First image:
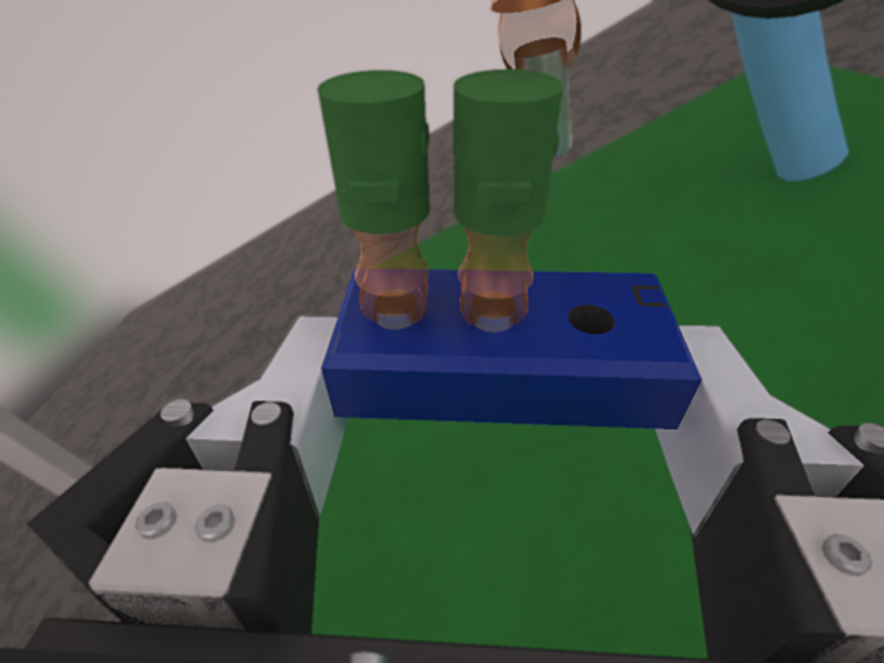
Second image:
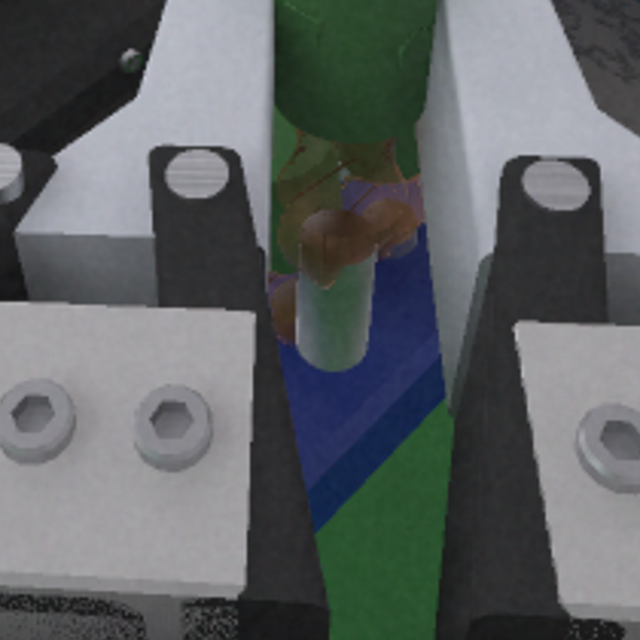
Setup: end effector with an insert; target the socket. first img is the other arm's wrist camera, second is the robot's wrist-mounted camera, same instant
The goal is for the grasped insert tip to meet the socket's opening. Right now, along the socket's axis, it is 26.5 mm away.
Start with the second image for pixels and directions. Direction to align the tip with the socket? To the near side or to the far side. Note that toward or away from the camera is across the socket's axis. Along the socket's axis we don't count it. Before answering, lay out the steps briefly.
The second image: tip at x=331, y=342, socket at x=205, y=403
The first image: tip at x=548, y=149, socket at x=591, y=319
Let g be the gap along the axis, d the offset away from the second image's camera, and s the offset to the right in the second image
s ≈ 17.5 mm
In the second image it looks 1.6 mm out along the axis: 0.46 g + 0.88 d - 0.1 s = 1.6
In the first image it looks 29.2 mm out along the axis: 0.77 g - 0.62 d + 0.15 s = 29.2
Solving: g = 26.4 mm, d = -10.0 mm
Answer: Far side
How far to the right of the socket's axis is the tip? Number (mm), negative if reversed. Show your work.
Tip at x=331, y=342, socket at x=205, y=403
Gap along the axis ≈ 26.5 mm
Pushed straight in, it lands at x=344, y=442
Its miss has a component of 127.3 px right
Scale that way ≈ 7.29 px/mm
Offset = 127.3 / 7.29 = 17.5 mm
Answer: 17.5
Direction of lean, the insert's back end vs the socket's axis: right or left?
Right
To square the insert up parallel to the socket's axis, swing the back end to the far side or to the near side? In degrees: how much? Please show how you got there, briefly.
Tip at x=331, y=342
30 mm back along its center line: x=344, y=150
If it were straight, that would be at x=311, y=190
The difference has a component of 36.4 px to the far side
At about 8.1 px/mm, that's 36.4 / 8.1 = 4.5 mm
Its back end leans asin(4.5 / 30) = 9° that way, so its tip points to the near side
Answer: Near side, 9 deg
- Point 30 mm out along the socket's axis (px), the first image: x=626, y=172
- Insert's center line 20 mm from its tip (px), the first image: x=538, y=30
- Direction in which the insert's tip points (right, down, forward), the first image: [0.23, 0.69, 0.68]
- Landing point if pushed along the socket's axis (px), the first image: x=533, y=266
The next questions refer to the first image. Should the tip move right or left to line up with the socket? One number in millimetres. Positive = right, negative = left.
13.3
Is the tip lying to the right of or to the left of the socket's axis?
Left
